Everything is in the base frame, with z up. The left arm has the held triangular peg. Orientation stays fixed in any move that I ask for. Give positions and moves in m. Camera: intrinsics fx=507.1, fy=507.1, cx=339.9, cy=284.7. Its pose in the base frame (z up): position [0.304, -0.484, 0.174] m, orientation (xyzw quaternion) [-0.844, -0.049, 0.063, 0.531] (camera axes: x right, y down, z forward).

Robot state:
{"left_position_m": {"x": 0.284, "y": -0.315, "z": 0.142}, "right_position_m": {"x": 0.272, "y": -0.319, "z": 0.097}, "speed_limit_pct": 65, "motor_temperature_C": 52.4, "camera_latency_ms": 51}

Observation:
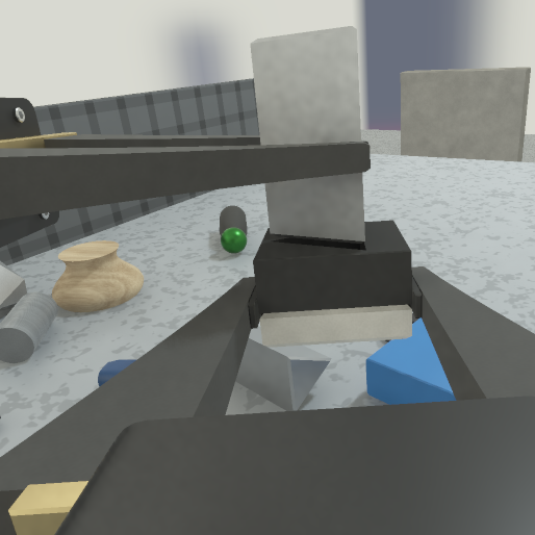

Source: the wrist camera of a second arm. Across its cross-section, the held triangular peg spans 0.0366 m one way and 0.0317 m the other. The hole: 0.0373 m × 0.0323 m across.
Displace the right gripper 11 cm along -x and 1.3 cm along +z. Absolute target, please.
{"x": 0.162, "y": -0.319, "z": 0.110}
